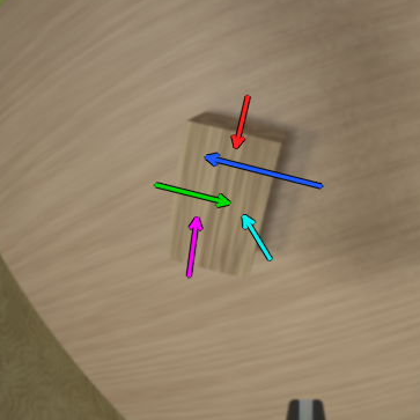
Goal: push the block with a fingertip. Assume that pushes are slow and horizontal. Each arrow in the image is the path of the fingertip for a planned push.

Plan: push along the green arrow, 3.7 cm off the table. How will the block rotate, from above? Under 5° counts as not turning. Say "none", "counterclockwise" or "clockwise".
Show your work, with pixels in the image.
The push goes from [156, 185] to [227, 202].
In the image, it goes mostly right.
The center of mass is at [224, 193]. Projected to the push's height, it's at [220, 200].
The push's line passes through the center of mass.
Pushing right, through the center of mass, slides it with almost no turn.
Answer: none
